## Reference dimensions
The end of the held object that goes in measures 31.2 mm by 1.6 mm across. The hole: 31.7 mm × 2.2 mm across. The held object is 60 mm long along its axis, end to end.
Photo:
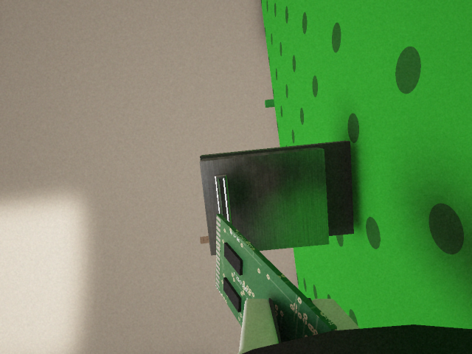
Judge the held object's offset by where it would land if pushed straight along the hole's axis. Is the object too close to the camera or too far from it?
Too far

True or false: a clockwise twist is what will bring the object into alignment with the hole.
False

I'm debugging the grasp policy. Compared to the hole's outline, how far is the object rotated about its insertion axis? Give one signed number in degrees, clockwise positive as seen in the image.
6°

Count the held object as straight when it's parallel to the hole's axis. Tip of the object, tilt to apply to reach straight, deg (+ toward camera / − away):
-4°

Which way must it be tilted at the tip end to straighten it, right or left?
right
